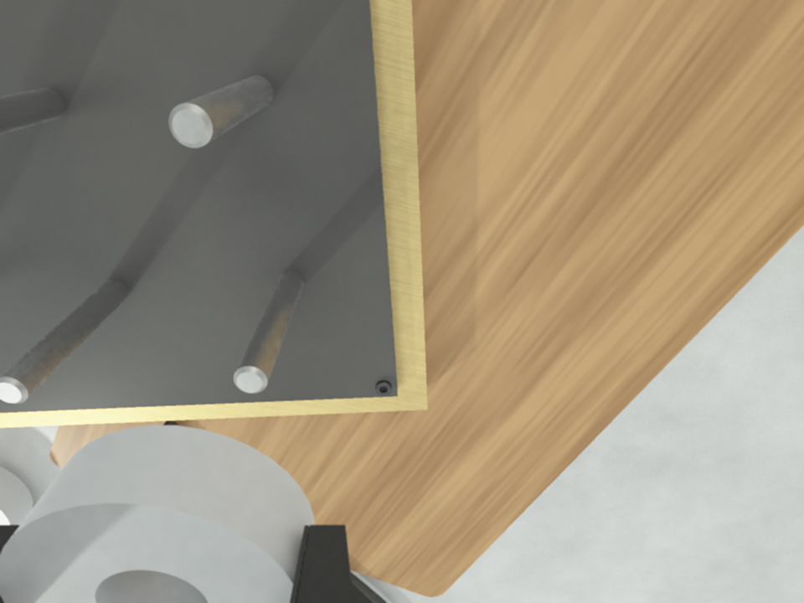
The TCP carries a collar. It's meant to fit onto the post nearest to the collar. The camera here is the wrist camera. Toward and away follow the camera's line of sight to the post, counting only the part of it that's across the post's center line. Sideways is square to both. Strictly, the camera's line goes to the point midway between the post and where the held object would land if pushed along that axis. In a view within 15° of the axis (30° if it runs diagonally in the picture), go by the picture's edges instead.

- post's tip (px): (249, 382)
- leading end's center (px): (188, 520)
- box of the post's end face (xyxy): [236, 372, 262, 392]
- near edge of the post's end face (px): (253, 373)
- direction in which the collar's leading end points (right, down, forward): [0.00, -0.48, 0.88]
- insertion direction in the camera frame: [0.00, -0.47, 0.88]
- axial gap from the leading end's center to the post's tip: 39.3 mm
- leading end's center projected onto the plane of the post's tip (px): (241, 397)

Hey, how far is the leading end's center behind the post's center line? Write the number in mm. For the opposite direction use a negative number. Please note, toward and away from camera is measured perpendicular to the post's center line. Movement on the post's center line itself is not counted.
+5.6

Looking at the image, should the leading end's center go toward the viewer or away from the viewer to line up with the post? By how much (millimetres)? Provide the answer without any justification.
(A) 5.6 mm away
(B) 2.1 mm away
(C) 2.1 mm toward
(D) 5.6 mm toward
D
